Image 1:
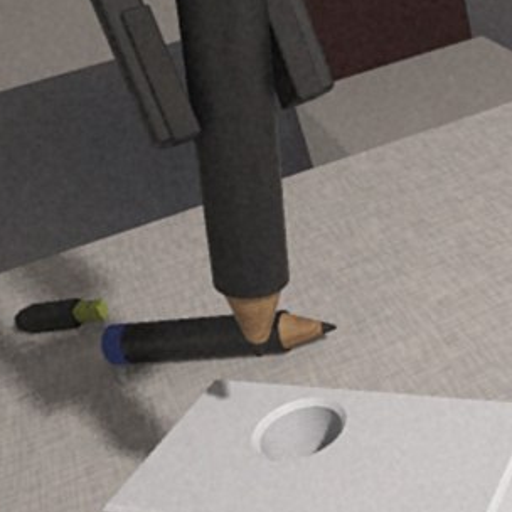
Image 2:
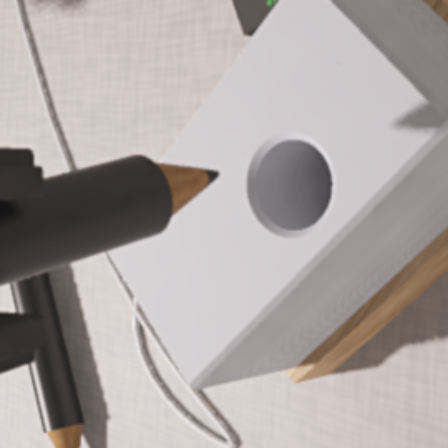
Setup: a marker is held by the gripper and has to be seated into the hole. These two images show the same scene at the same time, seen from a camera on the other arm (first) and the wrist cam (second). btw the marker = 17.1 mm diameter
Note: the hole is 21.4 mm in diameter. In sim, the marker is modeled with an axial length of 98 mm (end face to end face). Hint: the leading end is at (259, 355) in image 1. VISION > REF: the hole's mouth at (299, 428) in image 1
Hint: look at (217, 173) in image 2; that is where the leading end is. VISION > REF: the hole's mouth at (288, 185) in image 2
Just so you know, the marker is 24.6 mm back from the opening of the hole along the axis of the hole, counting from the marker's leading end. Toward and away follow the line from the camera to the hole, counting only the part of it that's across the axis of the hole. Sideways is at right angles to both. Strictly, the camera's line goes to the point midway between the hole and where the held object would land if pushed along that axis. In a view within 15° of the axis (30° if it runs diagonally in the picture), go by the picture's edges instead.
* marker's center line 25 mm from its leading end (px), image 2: (128, 199)
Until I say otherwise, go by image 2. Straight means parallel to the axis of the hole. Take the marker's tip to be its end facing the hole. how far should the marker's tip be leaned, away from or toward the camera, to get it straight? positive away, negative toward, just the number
+4.6°
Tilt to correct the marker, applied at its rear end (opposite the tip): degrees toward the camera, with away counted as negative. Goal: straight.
4.6°
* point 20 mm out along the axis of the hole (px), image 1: (276, 365)
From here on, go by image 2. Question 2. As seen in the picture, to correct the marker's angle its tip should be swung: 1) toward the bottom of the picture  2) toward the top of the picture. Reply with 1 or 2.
1
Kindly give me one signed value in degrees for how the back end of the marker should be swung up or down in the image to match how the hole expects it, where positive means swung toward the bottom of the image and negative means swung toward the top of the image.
-11.5°
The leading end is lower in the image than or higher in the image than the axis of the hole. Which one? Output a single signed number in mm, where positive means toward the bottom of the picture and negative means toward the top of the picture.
-2.7
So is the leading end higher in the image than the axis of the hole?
yes
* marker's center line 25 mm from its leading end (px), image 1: (249, 264)
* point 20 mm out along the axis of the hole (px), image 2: (231, 186)
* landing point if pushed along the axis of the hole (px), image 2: (288, 173)
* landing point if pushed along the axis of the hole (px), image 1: (289, 432)
